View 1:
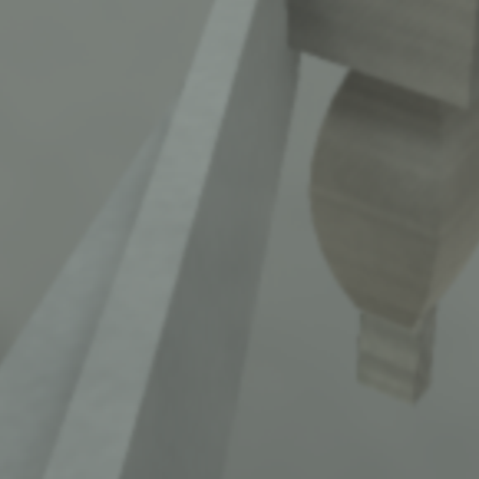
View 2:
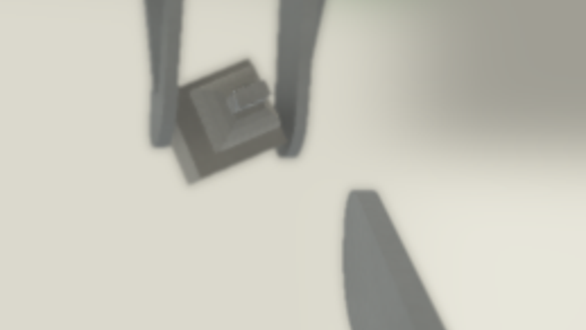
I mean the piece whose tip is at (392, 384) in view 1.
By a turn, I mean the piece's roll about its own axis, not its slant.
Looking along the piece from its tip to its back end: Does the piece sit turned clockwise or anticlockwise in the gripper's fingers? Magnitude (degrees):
27 deg anticlockwise
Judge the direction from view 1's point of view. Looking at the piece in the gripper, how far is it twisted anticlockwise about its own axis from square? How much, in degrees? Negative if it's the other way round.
-27
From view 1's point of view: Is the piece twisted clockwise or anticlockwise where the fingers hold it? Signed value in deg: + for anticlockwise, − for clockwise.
-27
